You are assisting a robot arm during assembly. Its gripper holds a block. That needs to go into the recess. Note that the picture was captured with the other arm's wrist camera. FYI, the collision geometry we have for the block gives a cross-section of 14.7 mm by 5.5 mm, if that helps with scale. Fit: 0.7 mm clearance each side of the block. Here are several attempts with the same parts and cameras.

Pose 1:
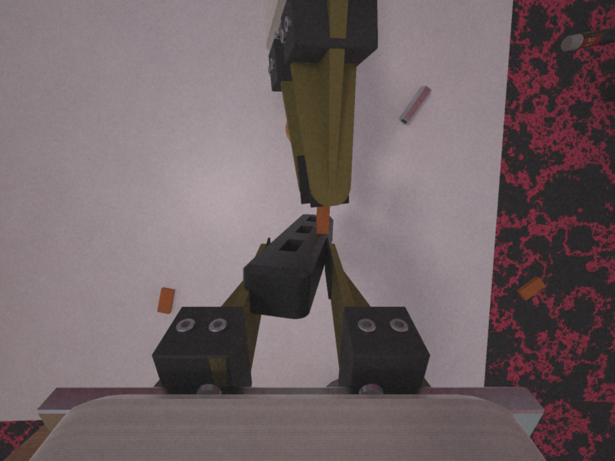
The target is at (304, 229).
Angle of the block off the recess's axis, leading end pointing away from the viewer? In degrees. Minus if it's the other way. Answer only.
0
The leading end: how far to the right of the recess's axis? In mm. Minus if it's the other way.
8.5
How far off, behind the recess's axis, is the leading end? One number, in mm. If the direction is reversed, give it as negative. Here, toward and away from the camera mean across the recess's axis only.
-1.2
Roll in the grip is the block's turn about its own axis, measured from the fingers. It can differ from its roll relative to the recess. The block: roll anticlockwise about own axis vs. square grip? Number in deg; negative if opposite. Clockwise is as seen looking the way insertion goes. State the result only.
-16
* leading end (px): (321, 230)
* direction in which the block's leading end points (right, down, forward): [-0.03, 0.97, 0.24]

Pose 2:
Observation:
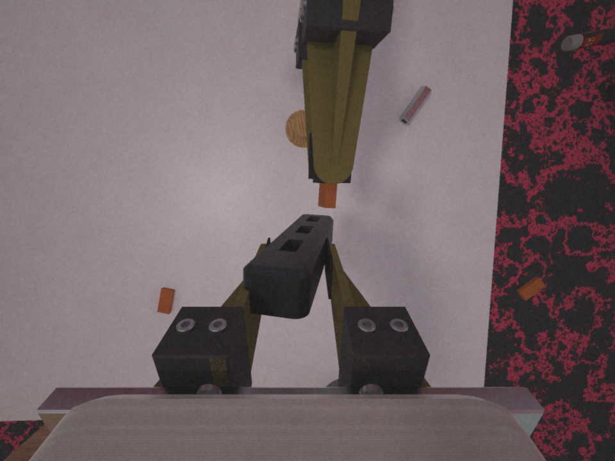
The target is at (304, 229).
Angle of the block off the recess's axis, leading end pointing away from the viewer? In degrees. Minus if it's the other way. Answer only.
-6
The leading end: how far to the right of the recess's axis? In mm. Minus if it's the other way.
10.4
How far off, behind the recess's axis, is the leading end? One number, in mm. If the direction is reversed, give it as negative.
7.7
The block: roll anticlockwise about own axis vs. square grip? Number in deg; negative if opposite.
3
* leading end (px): (326, 207)
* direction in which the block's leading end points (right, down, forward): [-0.06, 0.99, 0.14]

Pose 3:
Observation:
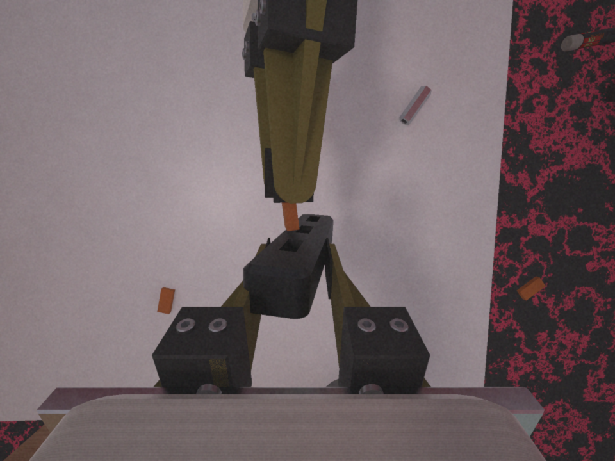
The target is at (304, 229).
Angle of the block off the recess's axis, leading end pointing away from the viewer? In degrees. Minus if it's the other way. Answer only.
-5
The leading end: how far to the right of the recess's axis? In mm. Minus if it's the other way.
-6.5
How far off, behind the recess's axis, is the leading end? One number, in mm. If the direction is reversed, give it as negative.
-6.4
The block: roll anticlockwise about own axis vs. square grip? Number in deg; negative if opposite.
-11
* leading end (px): (291, 228)
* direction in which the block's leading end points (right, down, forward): [0.12, 0.98, 0.16]

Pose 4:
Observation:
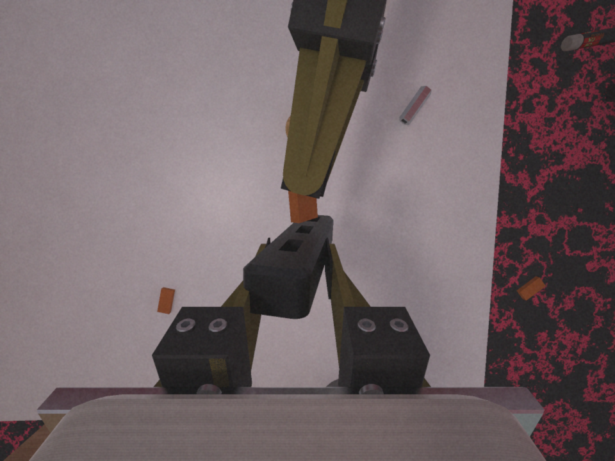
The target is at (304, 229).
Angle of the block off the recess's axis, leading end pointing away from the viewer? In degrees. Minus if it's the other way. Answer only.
0
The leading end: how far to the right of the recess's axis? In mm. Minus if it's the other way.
-0.3
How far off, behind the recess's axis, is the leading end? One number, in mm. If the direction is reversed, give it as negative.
0.4
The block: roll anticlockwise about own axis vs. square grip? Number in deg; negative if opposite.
-29
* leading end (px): (304, 219)
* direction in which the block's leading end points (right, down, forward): [0.07, 0.97, 0.24]

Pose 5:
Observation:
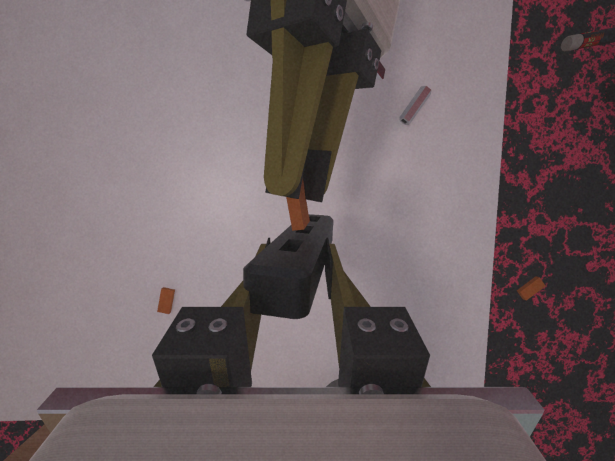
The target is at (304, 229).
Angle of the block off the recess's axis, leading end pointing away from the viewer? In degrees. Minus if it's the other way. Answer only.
1
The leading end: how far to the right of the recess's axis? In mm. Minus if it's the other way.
-1.7
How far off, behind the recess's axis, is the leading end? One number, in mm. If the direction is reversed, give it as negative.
-6.8
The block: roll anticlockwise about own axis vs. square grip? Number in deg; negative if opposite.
23
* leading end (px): (301, 225)
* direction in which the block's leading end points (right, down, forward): [0.16, 0.95, 0.25]
